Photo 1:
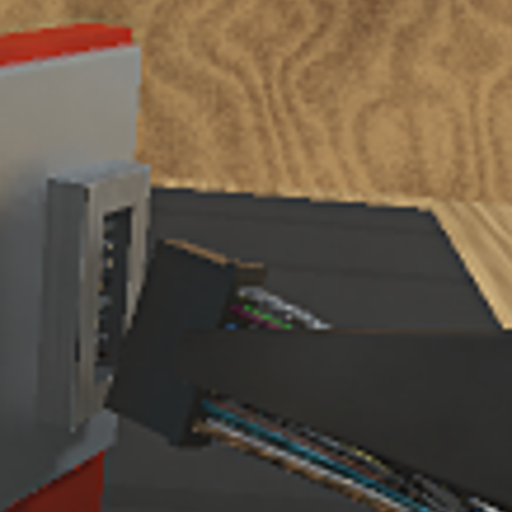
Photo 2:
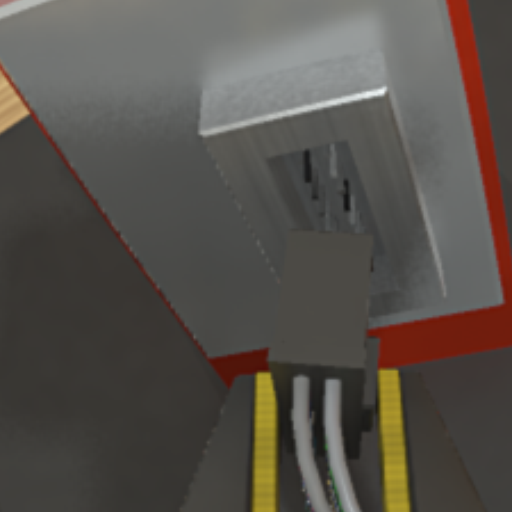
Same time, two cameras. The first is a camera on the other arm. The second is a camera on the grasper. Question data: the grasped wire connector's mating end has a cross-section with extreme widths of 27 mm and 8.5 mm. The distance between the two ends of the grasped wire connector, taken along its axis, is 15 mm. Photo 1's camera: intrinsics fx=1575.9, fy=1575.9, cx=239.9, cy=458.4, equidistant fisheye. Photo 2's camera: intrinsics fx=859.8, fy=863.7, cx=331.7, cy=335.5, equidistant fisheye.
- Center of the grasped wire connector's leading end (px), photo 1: (144, 323)
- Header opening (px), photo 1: (113, 295)
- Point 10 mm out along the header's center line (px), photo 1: (170, 308)
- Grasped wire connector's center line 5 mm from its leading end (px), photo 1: (170, 335)
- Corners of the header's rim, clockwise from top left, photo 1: (104, 214), (133, 204), (121, 371), (93, 386)
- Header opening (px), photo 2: (338, 230)
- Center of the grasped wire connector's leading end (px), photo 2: (332, 293)
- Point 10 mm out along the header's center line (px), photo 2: (343, 300)
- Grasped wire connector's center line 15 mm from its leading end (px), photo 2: (320, 417)
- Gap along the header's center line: 6.7 mm
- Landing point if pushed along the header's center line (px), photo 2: (330, 247)
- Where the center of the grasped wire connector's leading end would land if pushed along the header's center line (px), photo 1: (106, 315)
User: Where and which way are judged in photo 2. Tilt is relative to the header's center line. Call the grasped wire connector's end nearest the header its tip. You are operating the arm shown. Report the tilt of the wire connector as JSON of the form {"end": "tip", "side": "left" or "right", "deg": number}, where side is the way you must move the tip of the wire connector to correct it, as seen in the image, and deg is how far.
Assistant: {"end": "tip", "side": "left", "deg": 8}
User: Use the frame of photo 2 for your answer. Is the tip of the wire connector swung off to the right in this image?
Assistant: Yes.
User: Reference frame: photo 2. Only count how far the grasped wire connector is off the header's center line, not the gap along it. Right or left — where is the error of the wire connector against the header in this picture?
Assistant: Left
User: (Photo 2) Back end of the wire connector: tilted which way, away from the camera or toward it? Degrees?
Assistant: Away from the camera, 8°
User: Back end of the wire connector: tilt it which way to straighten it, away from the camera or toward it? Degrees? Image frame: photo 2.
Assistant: Toward the camera, 8°
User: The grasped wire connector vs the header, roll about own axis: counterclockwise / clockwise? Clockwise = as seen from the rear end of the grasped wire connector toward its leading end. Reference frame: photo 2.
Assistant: Clockwise
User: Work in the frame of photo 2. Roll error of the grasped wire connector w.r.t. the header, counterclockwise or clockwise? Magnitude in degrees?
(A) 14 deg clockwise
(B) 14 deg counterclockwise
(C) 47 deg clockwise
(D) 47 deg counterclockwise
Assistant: A
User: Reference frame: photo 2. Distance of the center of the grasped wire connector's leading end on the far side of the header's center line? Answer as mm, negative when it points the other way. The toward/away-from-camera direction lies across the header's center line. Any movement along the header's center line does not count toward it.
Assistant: +3.0
